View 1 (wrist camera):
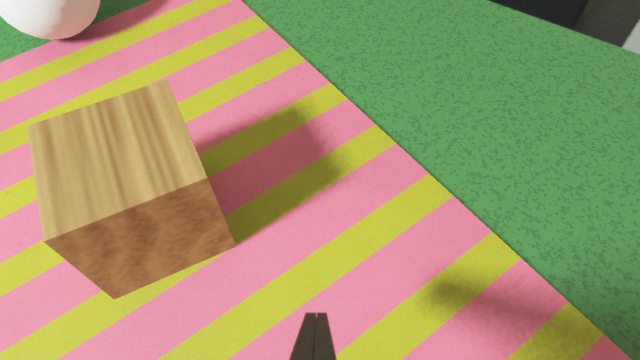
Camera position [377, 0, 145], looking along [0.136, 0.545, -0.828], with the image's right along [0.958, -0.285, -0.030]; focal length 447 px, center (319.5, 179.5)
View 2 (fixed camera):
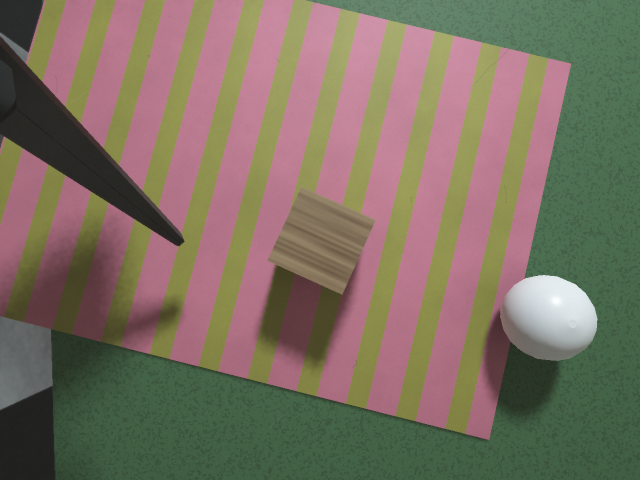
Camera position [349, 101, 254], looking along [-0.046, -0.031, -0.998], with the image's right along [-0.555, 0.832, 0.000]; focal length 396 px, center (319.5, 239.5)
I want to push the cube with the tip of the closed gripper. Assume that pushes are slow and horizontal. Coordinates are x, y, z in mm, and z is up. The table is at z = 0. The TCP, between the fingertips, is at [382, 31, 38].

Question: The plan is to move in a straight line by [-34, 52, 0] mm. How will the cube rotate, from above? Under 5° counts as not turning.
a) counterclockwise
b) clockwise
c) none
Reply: c
